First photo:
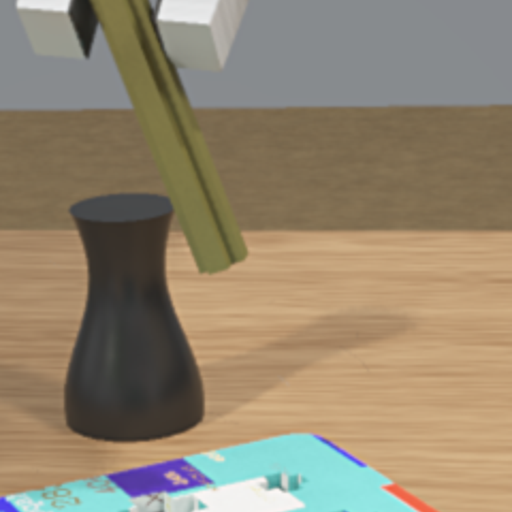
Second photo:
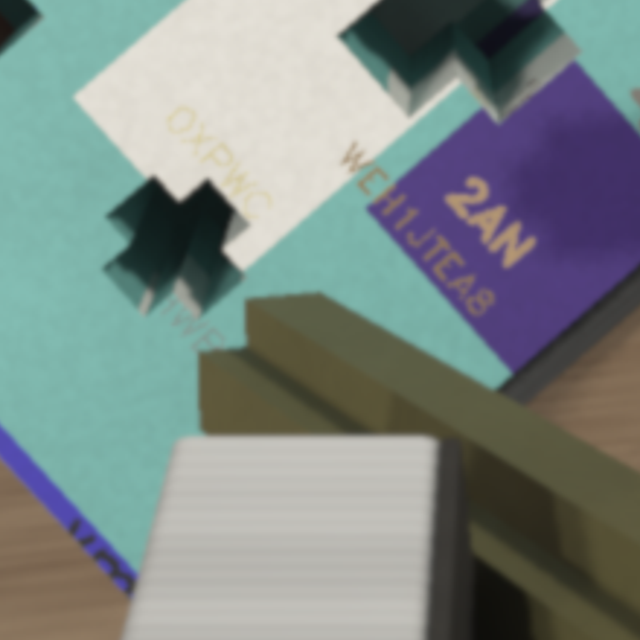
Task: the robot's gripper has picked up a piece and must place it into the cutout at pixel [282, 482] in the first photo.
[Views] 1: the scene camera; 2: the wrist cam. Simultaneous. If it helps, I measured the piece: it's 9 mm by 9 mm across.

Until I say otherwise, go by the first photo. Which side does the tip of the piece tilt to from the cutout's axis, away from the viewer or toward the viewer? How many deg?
toward, 1.7°

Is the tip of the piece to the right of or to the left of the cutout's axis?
left

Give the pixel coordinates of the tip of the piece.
[224, 263]

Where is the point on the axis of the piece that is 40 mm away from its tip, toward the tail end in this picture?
[144, 63]

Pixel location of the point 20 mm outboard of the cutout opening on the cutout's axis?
[279, 385]

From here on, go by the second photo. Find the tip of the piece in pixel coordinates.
[283, 381]

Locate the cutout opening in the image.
[176, 247]

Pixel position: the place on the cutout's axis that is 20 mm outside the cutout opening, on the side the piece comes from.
[148, 319]

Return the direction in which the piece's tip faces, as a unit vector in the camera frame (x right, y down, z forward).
[-0.40, -0.01, 0.92]

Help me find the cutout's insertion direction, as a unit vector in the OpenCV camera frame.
[-0.09, -0.06, 0.99]

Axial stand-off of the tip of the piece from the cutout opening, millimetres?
44 mm

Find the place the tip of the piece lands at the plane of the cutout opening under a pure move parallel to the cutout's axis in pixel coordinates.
[313, 206]

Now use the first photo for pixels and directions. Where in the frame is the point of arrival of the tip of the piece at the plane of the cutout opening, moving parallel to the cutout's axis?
[233, 484]

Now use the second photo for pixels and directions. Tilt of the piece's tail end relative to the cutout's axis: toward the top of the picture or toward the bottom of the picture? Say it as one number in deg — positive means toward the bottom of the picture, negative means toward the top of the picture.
-3.0

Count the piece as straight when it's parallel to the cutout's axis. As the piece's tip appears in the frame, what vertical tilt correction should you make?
Tip tilted up
